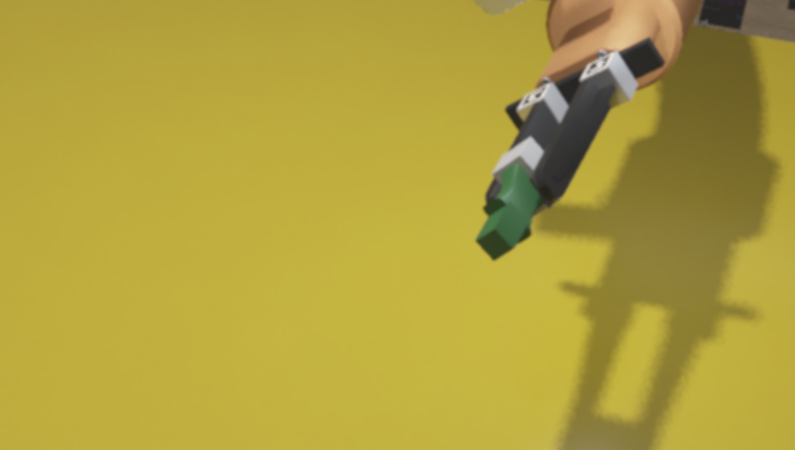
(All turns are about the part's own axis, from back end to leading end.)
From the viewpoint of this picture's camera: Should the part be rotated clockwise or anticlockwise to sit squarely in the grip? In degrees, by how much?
9° clockwise
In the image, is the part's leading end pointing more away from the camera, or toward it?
toward
